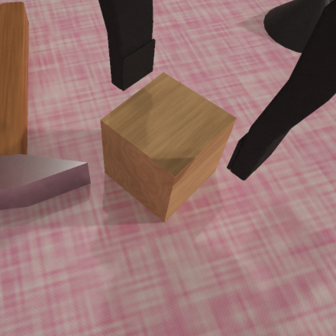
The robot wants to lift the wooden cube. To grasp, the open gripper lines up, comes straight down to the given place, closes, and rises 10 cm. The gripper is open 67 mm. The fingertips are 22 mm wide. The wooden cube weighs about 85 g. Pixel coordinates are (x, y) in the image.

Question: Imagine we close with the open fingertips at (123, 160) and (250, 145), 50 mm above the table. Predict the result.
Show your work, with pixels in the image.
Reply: Way in: clear.
The fingers overlap it by 2 mm from their tips.
They meet a corner or a slope.
That's too steep for friction to hold.
Answer: It slips out as the fingers close.
